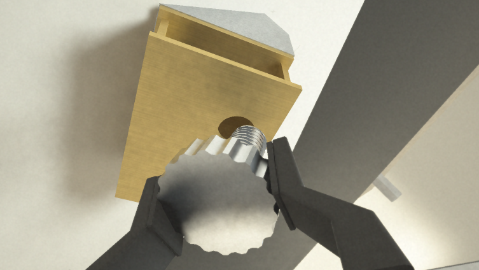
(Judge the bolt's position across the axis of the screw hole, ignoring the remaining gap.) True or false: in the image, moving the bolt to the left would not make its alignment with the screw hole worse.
True

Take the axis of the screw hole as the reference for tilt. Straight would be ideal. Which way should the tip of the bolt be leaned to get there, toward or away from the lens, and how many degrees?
Toward the lens, 16°

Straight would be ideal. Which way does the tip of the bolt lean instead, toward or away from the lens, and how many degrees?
Away from the lens, 16°

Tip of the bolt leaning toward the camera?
No

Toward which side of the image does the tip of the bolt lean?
Right

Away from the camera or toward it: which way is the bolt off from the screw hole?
toward

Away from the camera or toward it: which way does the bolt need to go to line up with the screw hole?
away

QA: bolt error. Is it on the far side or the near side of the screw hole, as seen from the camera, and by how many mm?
Near side, 3 mm
